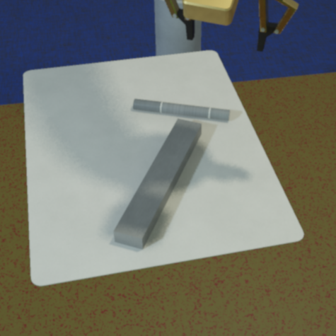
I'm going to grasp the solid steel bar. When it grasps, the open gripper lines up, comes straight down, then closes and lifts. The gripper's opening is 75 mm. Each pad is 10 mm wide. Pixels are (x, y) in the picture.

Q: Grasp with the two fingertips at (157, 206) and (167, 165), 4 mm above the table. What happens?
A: A finger hits the solid steel bar on the way in.
